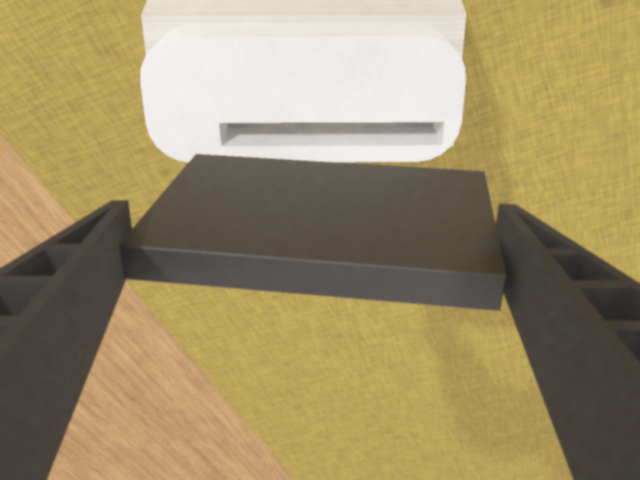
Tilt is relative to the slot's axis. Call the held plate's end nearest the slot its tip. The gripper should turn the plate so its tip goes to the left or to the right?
So the tip goes to the left.
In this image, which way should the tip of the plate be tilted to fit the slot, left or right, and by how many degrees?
Left, 8 degrees
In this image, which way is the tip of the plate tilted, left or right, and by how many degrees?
Right, 8 degrees
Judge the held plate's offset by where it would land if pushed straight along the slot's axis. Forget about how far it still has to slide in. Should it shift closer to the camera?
No
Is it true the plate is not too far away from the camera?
Yes
